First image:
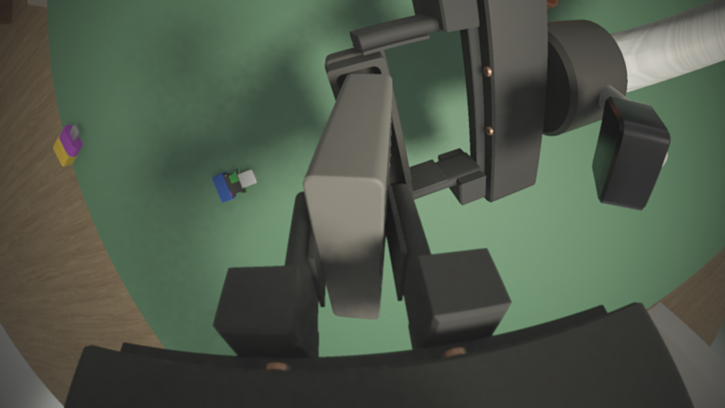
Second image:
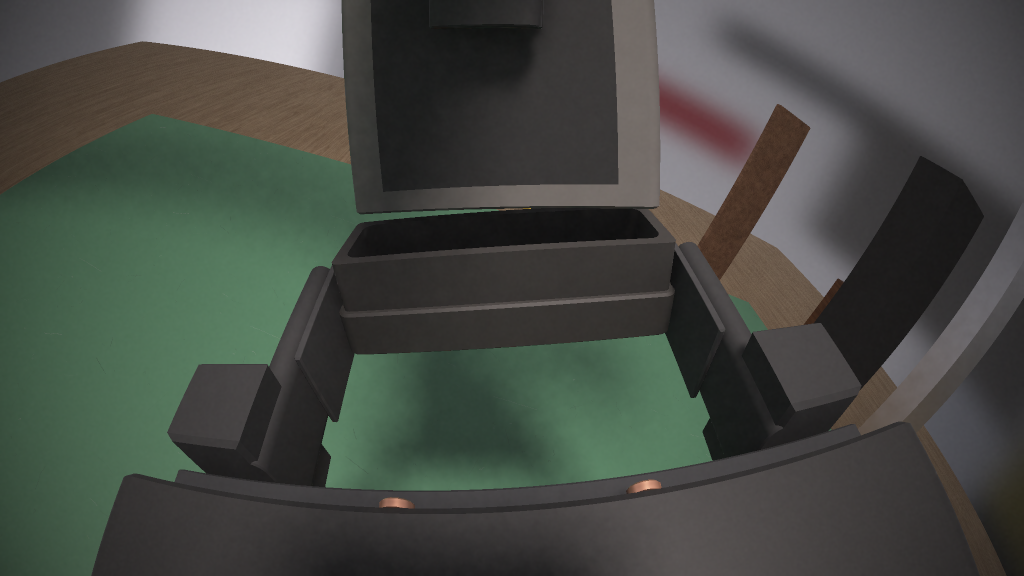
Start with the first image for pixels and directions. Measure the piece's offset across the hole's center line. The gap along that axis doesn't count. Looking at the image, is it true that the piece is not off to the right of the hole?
Yes
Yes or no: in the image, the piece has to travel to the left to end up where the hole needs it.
No
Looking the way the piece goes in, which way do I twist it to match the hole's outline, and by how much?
Counterclockwise, 13°
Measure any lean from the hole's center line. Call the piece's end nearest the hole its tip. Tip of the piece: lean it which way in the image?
Left
